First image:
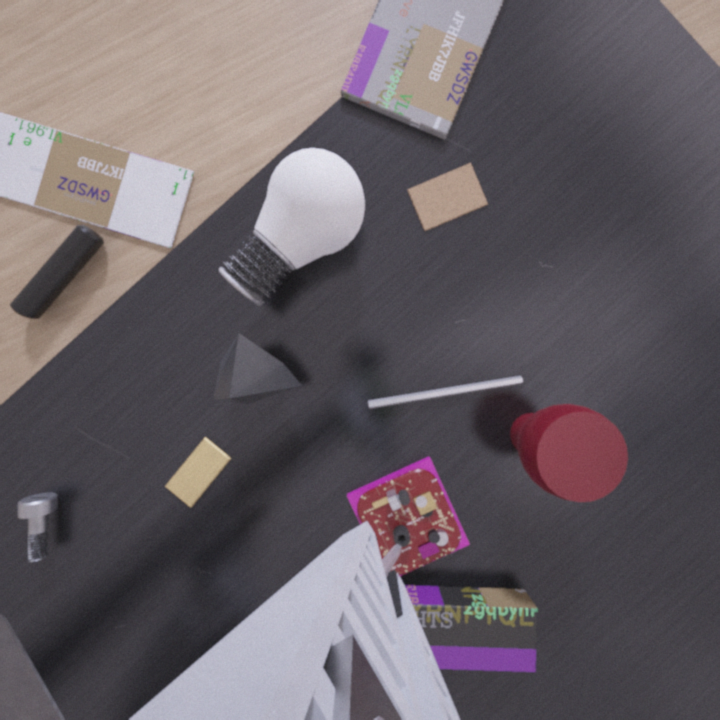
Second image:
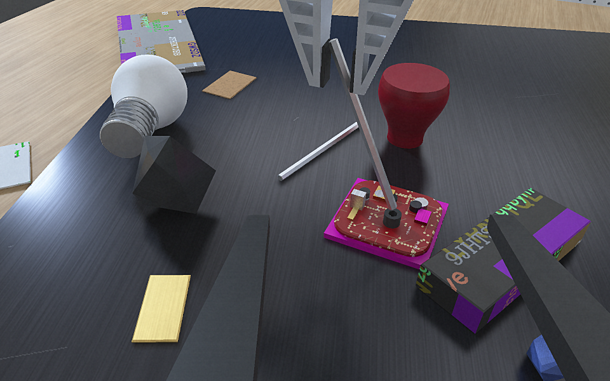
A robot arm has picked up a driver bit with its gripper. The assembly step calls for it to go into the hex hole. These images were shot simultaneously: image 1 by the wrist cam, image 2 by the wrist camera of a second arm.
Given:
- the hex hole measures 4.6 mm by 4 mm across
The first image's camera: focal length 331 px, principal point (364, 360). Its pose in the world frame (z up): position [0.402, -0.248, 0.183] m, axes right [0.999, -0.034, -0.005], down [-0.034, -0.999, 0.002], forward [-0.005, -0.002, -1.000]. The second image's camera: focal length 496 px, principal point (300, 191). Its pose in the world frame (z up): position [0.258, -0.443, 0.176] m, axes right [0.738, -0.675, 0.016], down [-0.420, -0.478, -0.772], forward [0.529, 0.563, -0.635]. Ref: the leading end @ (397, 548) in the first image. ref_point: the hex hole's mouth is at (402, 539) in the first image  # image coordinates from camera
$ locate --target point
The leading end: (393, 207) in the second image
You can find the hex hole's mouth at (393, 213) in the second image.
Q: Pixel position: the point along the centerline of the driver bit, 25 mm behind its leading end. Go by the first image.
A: (393, 555)
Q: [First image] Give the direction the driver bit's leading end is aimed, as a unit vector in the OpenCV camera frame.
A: [0.17, 0.40, 0.90]
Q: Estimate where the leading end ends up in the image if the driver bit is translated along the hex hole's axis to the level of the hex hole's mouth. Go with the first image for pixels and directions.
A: (396, 541)
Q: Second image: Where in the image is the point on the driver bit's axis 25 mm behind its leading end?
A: (377, 163)
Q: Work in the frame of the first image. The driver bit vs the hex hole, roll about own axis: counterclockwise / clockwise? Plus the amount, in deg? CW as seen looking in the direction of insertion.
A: Unclear from this view: somewhere between 4 degrees clockwise and 25 degrees counterclockwise. I'd look again from closer, or from another side.
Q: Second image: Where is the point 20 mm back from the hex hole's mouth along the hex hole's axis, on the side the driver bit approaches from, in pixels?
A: (398, 181)
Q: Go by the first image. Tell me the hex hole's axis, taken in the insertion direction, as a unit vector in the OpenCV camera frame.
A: [0.01, 0.00, 1.00]
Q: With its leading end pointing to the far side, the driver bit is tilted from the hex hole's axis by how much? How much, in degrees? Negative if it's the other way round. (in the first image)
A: +25
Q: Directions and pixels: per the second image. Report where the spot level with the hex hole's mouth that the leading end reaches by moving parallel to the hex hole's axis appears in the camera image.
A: (391, 217)
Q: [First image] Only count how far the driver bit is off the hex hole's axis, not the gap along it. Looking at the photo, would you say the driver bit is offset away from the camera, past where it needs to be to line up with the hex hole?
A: Yes
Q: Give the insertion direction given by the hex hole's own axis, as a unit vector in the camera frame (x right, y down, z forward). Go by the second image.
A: [-0.02, 0.77, 0.64]
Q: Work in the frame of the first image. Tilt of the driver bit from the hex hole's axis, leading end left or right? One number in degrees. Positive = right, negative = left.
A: +5
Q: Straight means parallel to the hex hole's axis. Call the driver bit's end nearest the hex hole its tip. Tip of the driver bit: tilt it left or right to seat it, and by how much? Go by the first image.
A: Left by 5°
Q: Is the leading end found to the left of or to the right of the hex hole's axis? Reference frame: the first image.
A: left
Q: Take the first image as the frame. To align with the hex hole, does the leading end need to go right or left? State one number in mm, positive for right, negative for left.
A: +3
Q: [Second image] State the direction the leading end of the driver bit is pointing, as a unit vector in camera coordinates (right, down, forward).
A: [0.37, 0.83, 0.42]
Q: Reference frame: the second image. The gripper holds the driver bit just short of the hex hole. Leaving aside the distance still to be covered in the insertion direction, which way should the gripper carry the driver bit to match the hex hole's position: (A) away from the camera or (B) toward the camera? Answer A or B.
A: A
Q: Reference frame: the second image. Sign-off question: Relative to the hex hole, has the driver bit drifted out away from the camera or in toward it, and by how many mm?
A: In toward the camera, 3 mm
